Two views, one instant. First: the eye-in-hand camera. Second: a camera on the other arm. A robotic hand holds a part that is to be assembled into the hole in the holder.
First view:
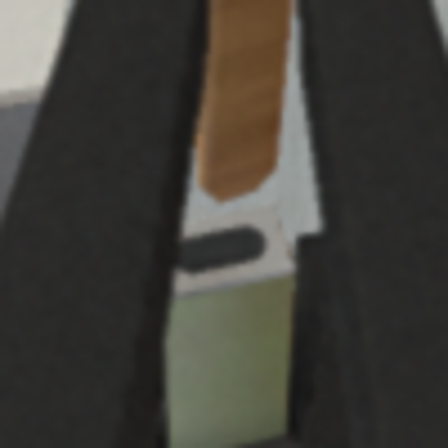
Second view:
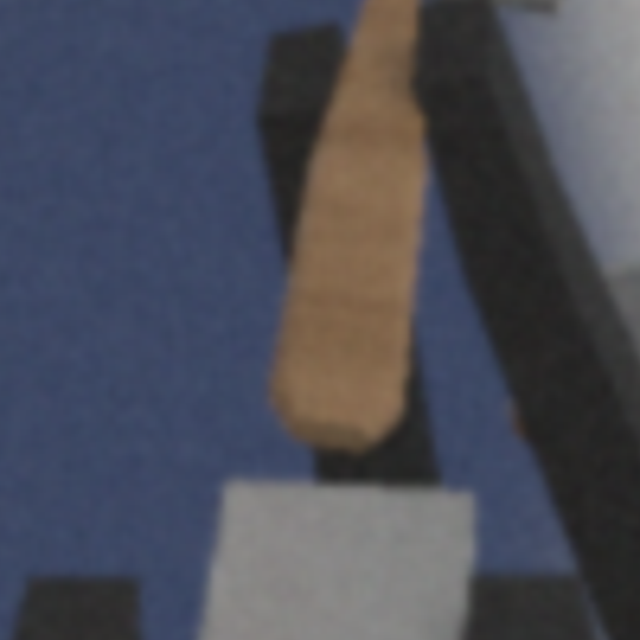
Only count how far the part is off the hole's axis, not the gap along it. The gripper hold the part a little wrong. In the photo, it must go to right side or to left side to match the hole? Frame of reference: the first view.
Left side
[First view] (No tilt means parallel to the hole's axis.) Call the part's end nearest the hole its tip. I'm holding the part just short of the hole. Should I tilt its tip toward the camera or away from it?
Toward the camera.
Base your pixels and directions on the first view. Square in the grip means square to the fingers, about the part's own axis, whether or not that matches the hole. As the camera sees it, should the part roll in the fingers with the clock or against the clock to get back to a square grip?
with the clock
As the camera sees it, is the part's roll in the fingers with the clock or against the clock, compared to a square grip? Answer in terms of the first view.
against the clock
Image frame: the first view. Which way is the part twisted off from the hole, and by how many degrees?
Counterclockwise, 7°
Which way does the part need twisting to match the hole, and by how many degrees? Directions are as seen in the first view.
Clockwise, 7°
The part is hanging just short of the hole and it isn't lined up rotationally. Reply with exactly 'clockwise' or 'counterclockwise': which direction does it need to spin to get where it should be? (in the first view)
clockwise
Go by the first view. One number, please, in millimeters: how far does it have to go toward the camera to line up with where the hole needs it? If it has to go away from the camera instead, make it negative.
+0.8 mm
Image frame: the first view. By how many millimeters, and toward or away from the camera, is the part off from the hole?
0.8 mm away from the camera.
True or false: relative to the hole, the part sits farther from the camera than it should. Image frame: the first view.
True
